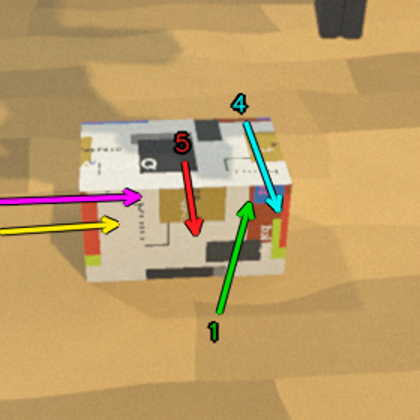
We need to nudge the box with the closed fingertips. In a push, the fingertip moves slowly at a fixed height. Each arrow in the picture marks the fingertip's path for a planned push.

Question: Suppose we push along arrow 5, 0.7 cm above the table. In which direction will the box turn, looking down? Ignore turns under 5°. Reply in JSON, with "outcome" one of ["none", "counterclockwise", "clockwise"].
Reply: {"outcome": "clockwise"}
